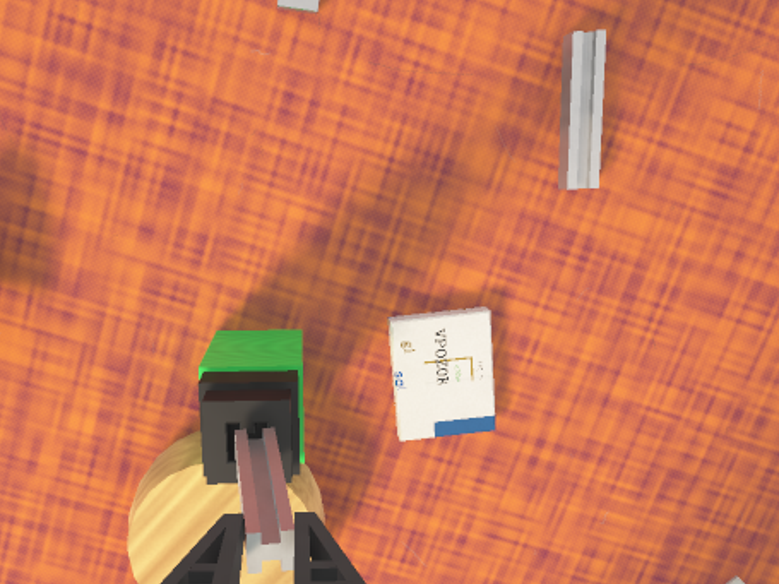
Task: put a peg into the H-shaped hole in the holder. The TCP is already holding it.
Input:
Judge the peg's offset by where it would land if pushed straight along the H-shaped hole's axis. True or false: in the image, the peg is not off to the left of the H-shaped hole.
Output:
True
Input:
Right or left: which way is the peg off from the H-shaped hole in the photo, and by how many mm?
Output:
Right, 2 mm
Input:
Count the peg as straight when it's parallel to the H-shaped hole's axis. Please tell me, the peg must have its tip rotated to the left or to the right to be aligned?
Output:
To the right.
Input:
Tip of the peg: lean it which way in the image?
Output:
Right
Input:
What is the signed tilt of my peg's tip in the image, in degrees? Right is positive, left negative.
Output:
-8°
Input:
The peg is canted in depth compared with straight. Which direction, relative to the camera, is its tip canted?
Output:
Toward the camera
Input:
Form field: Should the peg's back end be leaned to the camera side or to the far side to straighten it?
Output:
The back end should be leaned 8° to the camera side.
